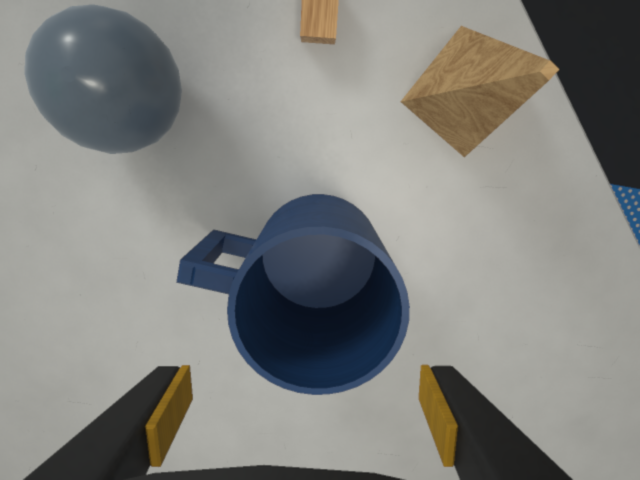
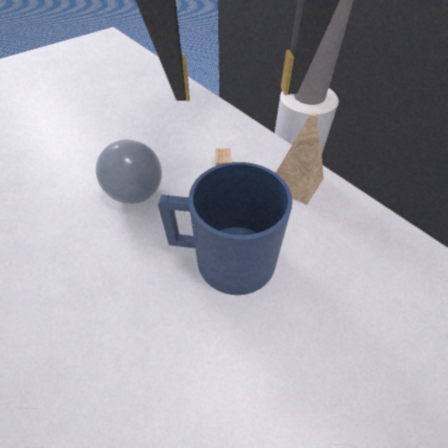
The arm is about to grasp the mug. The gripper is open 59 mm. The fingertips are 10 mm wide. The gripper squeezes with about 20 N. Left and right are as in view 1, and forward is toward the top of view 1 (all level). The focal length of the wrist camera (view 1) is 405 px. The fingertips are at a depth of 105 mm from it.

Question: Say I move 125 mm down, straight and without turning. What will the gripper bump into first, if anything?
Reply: The mug

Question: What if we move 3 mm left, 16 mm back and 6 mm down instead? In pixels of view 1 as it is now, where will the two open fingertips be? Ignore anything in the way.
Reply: (193, 421) and (401, 420)

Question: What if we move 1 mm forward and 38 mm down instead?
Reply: (224, 314) and (393, 314)

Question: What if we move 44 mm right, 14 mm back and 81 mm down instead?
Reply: (343, 303) and (471, 303)

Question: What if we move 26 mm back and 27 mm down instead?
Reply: (222, 402) and (395, 402)

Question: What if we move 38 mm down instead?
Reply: (225, 317) and (393, 317)
